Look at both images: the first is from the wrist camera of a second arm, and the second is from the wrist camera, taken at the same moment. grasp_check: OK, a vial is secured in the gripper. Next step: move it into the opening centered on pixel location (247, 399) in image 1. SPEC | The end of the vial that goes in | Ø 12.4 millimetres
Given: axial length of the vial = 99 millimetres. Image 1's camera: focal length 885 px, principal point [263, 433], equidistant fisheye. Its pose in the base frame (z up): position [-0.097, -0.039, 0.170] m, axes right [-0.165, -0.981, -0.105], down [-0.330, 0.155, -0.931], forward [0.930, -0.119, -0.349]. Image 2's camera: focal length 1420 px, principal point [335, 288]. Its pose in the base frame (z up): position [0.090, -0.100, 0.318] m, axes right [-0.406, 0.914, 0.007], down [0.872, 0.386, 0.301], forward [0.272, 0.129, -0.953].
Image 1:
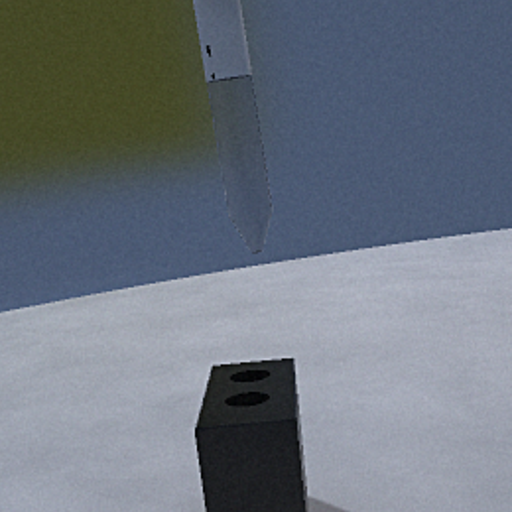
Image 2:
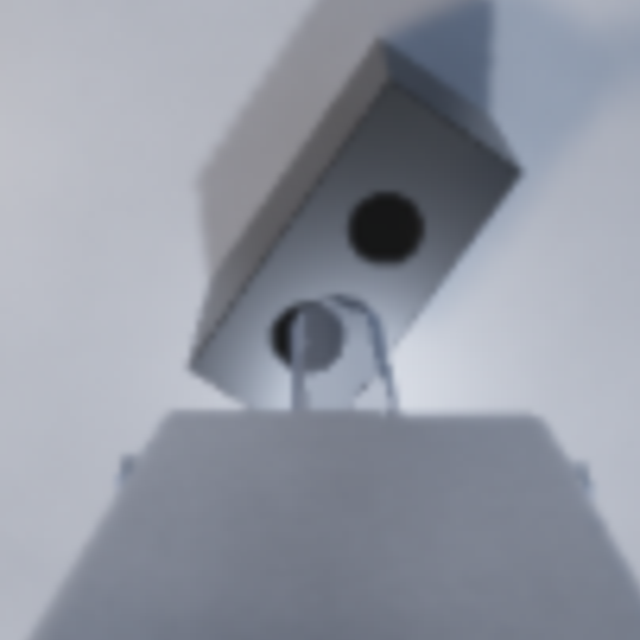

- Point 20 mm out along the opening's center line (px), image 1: [239, 331]
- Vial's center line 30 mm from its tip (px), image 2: [345, 399]
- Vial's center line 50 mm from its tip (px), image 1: [228, 74]
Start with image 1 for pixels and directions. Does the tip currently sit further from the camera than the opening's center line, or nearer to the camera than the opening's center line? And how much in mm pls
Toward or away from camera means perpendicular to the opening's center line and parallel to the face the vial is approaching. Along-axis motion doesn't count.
Further, 4.9 mm
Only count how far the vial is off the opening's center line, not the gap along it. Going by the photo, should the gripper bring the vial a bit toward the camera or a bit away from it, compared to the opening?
A bit toward the camera, 4.9 mm.
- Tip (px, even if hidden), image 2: [333, 311]
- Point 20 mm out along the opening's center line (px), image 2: [391, 264]
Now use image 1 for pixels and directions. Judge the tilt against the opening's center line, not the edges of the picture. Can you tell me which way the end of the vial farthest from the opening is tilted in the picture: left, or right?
Left
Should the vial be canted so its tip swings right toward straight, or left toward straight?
Left
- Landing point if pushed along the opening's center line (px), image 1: [272, 391]
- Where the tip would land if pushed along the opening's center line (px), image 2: [332, 231]
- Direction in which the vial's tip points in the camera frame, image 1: [0.15, 0.93, 0.34]
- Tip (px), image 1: [256, 251]
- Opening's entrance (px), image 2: [385, 229]
